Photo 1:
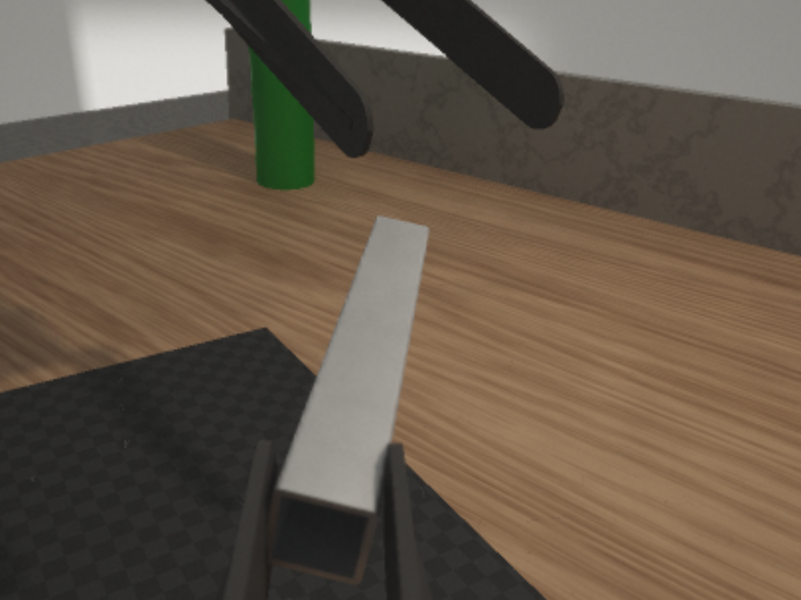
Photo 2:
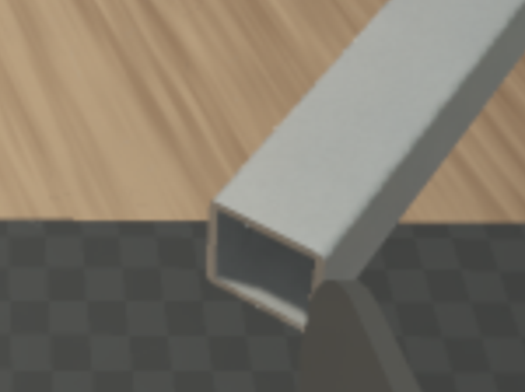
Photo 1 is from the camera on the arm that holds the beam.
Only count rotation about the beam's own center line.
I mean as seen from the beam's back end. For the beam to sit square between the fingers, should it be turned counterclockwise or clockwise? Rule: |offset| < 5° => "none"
Counterclockwise

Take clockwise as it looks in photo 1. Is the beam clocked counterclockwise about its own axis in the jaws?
No

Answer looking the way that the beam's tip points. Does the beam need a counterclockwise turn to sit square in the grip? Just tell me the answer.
Yes
